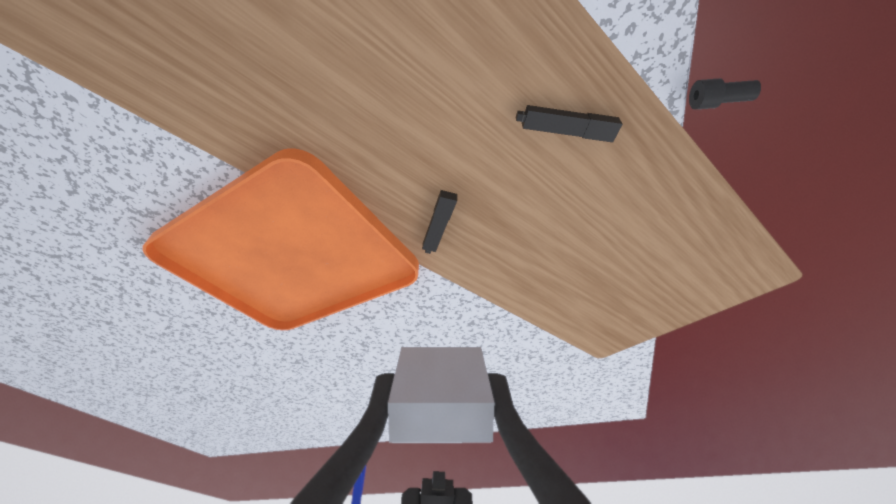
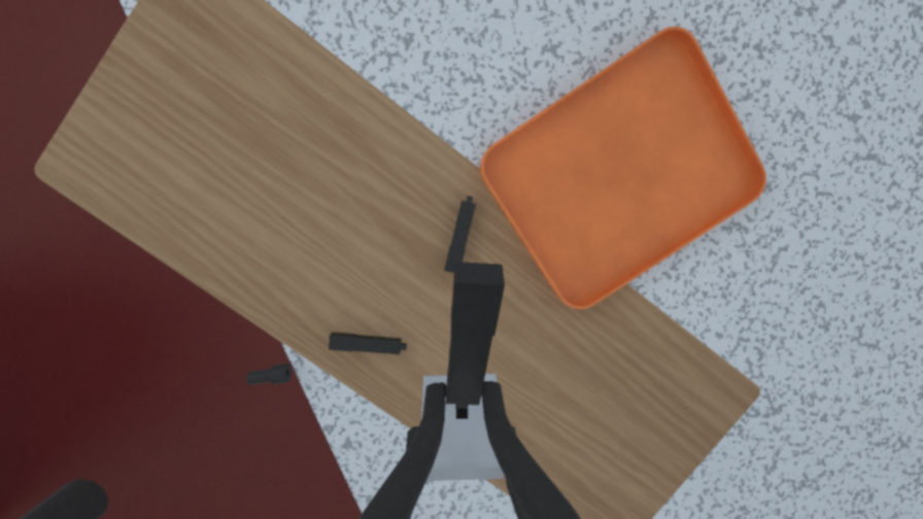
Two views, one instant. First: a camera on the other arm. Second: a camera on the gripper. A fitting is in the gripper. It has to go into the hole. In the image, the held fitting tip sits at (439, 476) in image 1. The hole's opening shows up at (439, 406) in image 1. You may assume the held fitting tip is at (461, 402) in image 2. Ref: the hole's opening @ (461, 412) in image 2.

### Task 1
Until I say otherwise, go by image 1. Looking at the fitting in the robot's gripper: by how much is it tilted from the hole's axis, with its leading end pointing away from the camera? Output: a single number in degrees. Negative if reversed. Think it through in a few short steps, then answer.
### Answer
Leading end at (439, 476)
10 mm back along its center line: (436, 496)
If it were straight, that would be at (439, 498)
The difference has a component of 1.6 px farther from the camera
At about 2.08 px/mm, that's 1.6 / 2.08 = 0.8 mm
Its tail end leans asin(0.8 / 10) = 5° that way, so its leading end points closer to the camera
So: -5
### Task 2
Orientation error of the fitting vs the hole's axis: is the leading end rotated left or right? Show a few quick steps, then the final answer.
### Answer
Leading end at (439, 476)
10 mm back along its center line: (436, 496)
If it were straight, that would be at (439, 498)
The difference has a component of 2.3 px left
At about 2.51 px/mm, that's 2.3 / 2.51 = 0.9 mm
Its tail end leans asin(0.9 / 10) = 5° that way, so its leading end points right
So: right
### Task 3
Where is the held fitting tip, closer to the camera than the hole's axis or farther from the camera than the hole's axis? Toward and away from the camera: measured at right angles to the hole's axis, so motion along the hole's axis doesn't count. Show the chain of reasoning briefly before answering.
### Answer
Image 1: leading end at (439, 476), hole at (439, 406)
Image 2: leading end at (461, 402), hole at (461, 412)
Let g be the gap along the axis, d the offset away from image 1's camera, and s the offset to the right in image 1
s ≈ -0.1 mm
In image 1 it looks 25.5 mm out along the axis: 0.84 g - 0.55 d = 25.5
In image 2 it looks 3.7 mm out along the axis: 0.42 g + 0.91 d + 0.01 s = 3.7
Solving: g = 25.4 mm, d = -7.6 mm
So: closer
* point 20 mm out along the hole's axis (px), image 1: (439, 450)
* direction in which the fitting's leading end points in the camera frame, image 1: [0.10, -0.96, -0.27]
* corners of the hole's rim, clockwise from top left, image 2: (455, 407), (467, 406), (468, 418), (455, 419)
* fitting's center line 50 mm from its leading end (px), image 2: (473, 315)
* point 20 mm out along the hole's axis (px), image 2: (461, 391)
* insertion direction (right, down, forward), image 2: [0.02, 0.72, 0.70]
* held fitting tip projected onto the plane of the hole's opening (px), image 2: (462, 429)
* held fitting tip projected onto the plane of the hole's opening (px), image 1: (439, 417)
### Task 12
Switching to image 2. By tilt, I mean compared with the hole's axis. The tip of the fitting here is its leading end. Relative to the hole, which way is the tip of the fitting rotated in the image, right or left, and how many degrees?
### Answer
Left, 5 degrees
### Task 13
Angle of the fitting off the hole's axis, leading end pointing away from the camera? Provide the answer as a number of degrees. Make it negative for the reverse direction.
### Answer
-4
